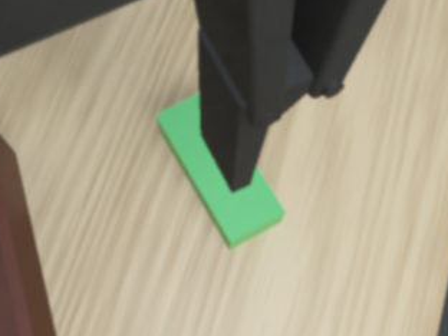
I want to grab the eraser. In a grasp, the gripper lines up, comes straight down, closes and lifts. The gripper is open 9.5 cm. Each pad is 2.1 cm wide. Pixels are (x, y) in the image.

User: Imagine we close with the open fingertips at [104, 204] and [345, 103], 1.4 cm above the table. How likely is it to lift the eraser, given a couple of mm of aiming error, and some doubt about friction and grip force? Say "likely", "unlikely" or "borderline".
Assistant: unlikely
